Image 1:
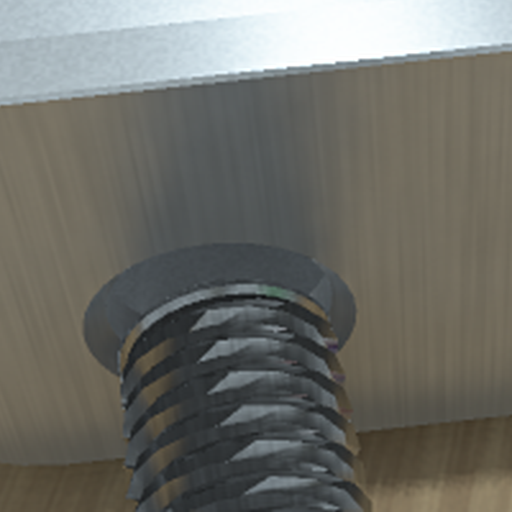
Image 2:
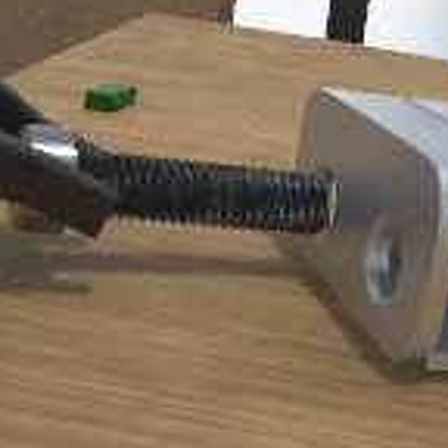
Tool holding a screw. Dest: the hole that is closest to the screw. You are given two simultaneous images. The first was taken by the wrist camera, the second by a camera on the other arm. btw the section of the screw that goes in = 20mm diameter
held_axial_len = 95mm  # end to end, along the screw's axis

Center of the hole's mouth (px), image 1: [220, 324]
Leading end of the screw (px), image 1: [226, 342]
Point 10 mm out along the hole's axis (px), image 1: [226, 427]
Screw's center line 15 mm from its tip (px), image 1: [247, 495]
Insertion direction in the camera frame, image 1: [-0.08, -0.67, 0.74]
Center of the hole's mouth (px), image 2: [321, 200]
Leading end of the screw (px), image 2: [318, 205]
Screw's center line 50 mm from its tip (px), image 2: [165, 190]
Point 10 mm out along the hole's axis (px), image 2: [291, 198]
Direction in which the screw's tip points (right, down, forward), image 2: [0.95, 0.06, 0.31]
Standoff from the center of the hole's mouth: 1 mm
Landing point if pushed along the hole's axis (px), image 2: [321, 205]
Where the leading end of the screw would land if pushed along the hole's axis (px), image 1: [225, 332]
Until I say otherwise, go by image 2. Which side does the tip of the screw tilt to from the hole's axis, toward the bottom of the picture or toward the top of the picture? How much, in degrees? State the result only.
Down, 1 degree
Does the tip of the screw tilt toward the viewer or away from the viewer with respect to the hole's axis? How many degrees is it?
Away, 5 degrees
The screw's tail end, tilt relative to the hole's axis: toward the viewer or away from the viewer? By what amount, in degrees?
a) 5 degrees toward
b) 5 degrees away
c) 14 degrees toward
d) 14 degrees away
a
